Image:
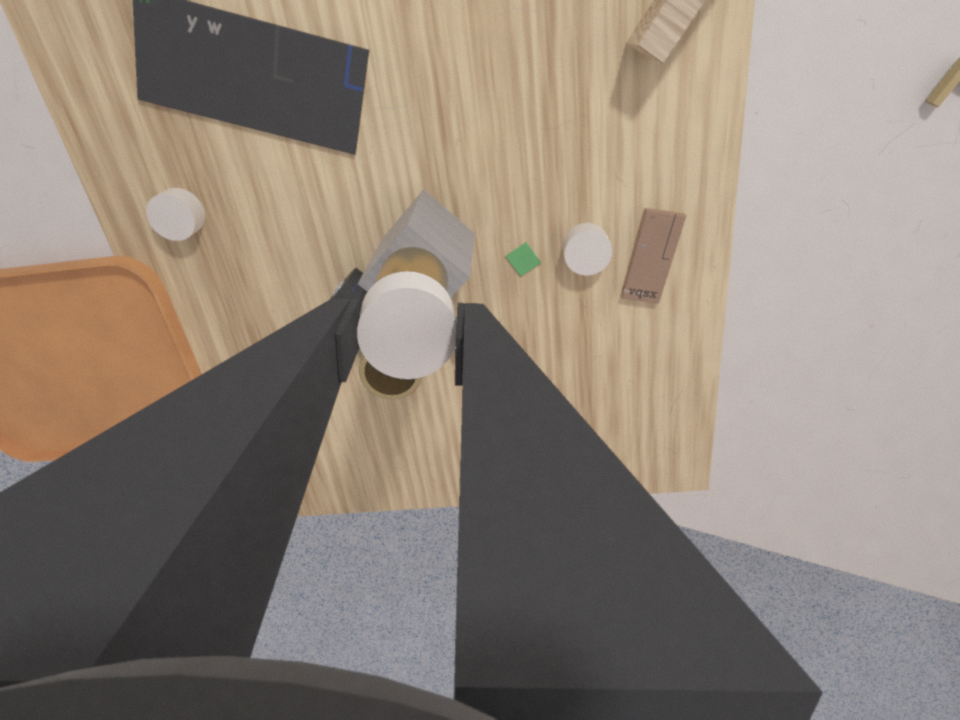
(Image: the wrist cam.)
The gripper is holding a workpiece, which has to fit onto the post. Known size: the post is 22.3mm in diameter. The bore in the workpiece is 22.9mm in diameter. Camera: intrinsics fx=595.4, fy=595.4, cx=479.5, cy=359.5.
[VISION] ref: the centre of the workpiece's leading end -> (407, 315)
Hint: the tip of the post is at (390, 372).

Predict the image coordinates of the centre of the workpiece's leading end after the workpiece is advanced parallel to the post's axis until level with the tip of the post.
(414, 286)
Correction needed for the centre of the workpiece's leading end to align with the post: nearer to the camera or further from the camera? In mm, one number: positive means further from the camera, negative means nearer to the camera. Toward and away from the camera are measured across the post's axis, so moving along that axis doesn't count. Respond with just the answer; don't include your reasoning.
33.5
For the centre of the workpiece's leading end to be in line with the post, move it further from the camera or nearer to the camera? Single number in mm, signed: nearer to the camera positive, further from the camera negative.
-33.5
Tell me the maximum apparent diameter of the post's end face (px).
61
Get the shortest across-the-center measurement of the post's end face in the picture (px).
53
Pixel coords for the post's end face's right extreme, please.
(420, 380)
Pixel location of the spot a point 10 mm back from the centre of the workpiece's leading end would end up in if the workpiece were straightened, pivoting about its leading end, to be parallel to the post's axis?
(404, 330)
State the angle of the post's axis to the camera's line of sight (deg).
30
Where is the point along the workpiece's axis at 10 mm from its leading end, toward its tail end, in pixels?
(407, 329)
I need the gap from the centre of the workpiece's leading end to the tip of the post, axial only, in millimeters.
24.0
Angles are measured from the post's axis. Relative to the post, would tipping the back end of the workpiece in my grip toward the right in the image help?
No
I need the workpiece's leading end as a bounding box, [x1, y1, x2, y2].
[361, 271, 453, 357]
